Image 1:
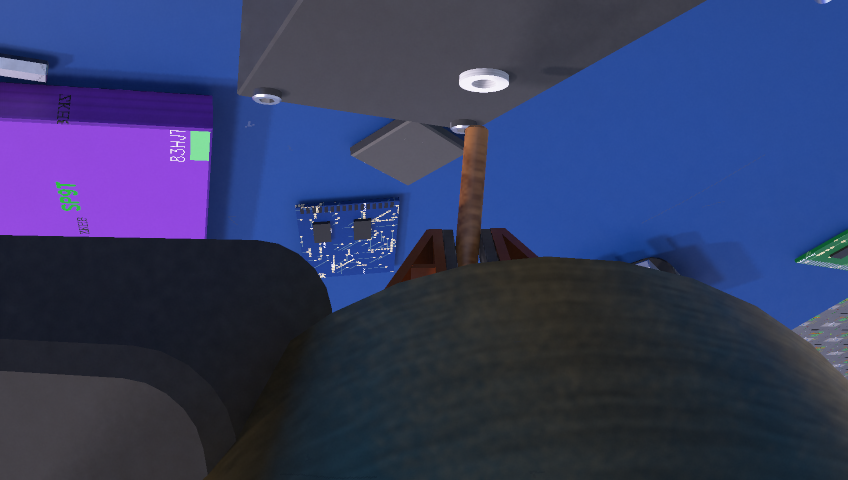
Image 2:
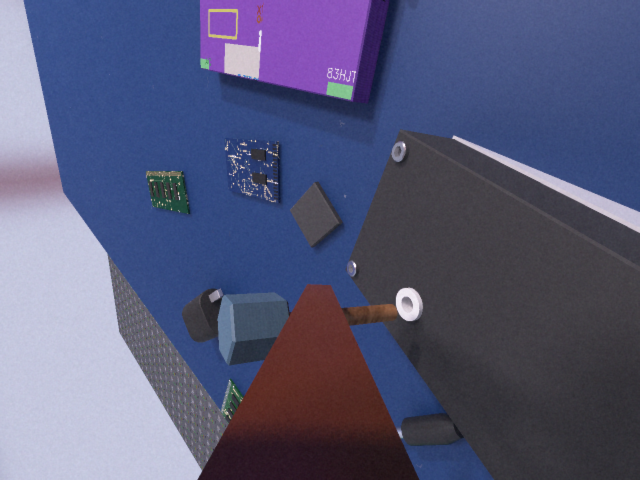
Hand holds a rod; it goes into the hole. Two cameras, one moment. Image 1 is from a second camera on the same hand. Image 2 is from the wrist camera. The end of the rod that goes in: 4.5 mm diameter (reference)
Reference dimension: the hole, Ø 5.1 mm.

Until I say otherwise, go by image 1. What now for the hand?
Tilt the rod's tail end 4 degrees right, pivoting on its tip. Move the rod 1.3 mm right and 6.0 mm away from the camera. Then push it straight in.

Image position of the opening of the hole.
[484, 83]

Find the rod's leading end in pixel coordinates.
[477, 127]

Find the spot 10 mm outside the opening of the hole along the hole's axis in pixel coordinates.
[483, 131]

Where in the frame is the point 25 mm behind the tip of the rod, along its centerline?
[466, 255]

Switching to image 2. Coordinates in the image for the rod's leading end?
[393, 312]

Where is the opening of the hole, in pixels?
[407, 304]

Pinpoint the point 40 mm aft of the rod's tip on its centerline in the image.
[251, 326]

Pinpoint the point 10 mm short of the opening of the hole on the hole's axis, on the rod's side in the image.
[381, 308]

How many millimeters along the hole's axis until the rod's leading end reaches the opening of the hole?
11.0 mm

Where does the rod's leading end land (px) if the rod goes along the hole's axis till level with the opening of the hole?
[422, 306]

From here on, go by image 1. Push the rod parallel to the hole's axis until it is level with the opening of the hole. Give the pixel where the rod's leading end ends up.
[477, 73]

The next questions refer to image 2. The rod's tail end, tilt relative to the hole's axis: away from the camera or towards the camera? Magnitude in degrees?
Towards, 2 degrees
